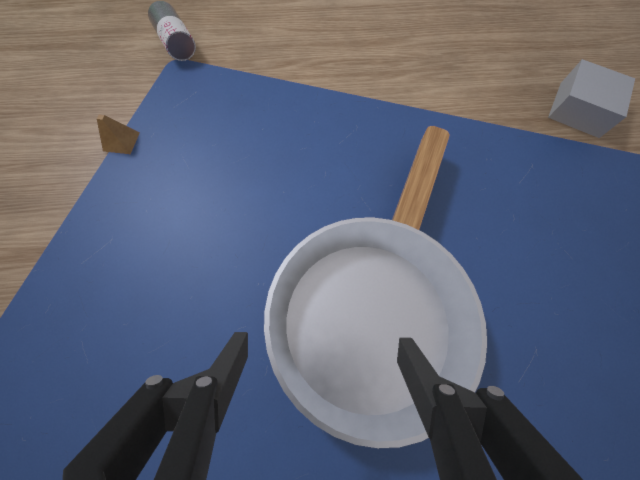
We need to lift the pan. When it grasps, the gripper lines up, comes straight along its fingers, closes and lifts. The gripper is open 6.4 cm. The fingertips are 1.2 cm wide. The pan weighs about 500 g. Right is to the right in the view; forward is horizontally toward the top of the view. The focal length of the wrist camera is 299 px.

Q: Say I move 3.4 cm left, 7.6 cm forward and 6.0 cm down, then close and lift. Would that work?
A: No.

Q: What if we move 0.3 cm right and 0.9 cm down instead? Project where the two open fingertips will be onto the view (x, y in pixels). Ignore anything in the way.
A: (258, 346) and (399, 350)

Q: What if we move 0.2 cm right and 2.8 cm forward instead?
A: (258, 281) and (397, 286)

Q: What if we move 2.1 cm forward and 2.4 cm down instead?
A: (261, 304) and (382, 309)

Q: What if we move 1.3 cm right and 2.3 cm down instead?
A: (284, 347) and (412, 351)
